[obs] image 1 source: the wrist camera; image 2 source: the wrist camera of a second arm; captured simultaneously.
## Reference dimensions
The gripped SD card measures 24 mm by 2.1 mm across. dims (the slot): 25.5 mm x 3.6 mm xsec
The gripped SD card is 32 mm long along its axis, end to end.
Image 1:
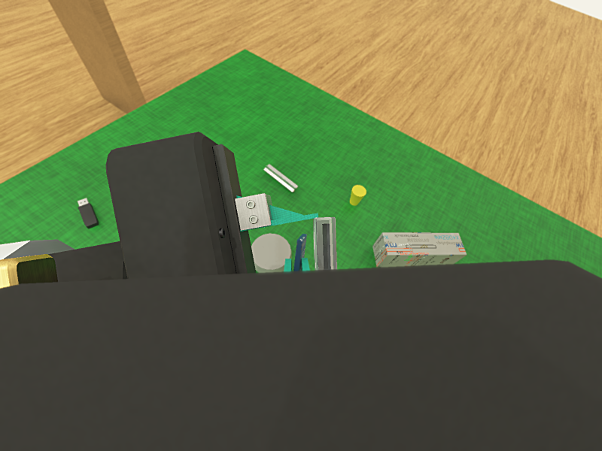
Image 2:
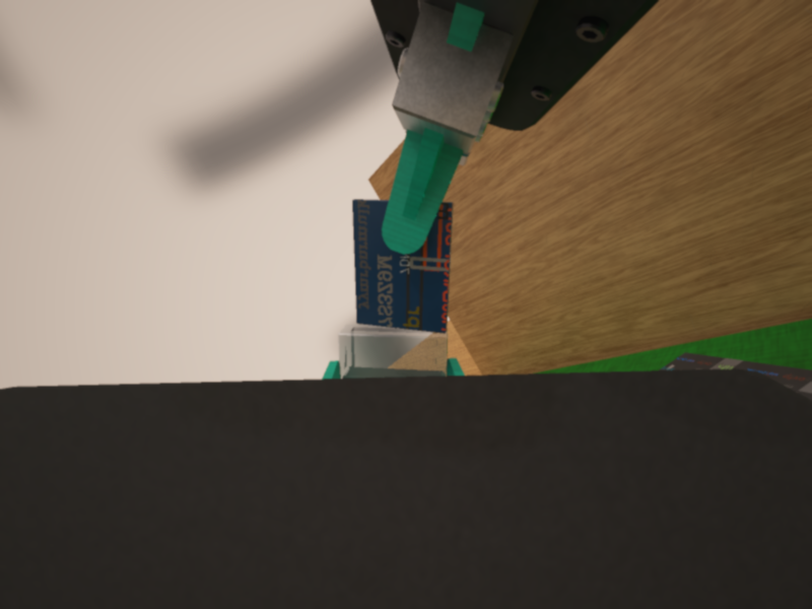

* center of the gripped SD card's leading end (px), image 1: (301, 258)
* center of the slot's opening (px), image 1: (326, 248)
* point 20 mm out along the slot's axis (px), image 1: (331, 253)
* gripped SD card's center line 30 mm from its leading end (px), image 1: (296, 270)
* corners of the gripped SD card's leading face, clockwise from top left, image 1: (302, 233), (307, 234), (301, 282), (296, 281)
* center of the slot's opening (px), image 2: (394, 330)
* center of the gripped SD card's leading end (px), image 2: (400, 327)
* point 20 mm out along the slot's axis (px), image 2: (394, 263)
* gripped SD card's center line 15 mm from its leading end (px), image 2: (401, 271)
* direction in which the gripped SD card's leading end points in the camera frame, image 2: [-0.02, 0.94, 0.33]
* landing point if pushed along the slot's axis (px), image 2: (400, 345)
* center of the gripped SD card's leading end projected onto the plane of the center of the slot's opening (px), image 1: (301, 256)
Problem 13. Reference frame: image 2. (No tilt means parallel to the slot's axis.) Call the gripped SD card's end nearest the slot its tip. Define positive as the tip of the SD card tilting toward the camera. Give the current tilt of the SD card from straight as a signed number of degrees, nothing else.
-5
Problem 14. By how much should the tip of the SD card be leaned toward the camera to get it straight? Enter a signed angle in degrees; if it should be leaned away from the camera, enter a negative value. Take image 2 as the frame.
5°
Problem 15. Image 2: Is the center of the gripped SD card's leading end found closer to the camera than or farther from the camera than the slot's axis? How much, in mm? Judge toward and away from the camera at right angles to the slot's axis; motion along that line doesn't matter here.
closer, 13.2 mm
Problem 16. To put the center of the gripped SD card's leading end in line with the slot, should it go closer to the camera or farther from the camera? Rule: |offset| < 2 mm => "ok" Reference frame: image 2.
farther
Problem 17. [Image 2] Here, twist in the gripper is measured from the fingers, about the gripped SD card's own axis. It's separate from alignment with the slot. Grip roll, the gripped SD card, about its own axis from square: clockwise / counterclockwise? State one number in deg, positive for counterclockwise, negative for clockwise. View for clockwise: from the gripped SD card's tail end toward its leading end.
-9
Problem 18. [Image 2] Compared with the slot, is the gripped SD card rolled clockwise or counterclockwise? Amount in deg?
clockwise, 9°
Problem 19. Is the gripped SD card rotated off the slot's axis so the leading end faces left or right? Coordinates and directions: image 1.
right
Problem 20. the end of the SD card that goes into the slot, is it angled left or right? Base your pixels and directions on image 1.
right
